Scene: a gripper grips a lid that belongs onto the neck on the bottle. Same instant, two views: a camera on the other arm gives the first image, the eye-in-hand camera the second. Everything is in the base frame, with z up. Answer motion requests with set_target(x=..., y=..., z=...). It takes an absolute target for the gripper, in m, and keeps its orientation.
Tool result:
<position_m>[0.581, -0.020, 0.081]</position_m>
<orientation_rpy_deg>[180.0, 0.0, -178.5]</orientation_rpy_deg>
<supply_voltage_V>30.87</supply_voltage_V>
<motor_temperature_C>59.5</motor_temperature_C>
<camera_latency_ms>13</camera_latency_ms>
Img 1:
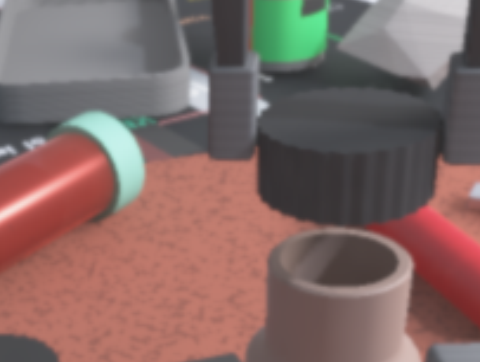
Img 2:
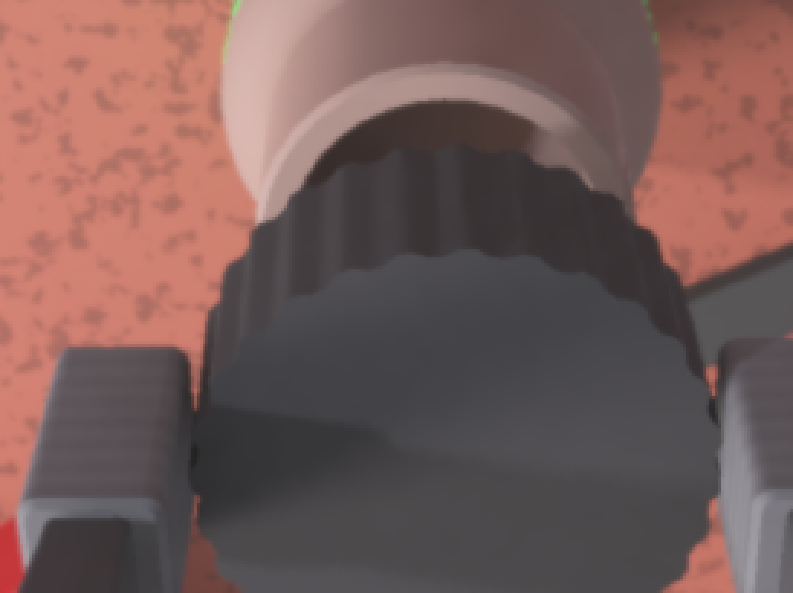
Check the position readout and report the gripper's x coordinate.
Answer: 0.581 m

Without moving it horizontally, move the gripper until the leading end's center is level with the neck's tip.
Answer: set_target(x=0.581, y=-0.020, z=0.066)
